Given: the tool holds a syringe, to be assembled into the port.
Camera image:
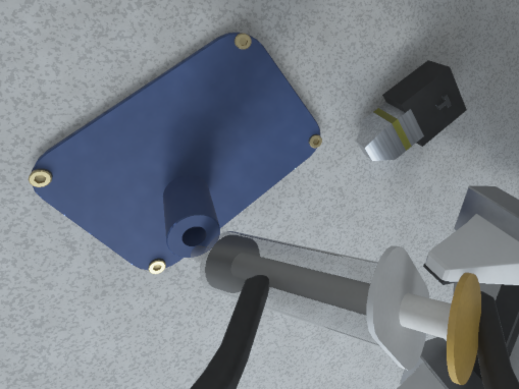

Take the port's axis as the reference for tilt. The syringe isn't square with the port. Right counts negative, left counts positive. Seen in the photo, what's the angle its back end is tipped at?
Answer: -32.7°

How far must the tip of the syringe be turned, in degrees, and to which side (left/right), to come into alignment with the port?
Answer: 32.7 degrees, right

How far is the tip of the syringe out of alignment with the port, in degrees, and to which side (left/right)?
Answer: 32.7 degrees, left

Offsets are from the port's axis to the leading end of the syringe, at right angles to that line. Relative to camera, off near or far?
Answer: Far

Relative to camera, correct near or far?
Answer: Near

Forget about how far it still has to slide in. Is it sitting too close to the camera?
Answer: No

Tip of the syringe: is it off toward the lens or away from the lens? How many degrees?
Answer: Away from the lens, 11.5°

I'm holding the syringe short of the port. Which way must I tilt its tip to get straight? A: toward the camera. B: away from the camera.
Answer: A

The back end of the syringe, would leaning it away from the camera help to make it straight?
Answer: Yes
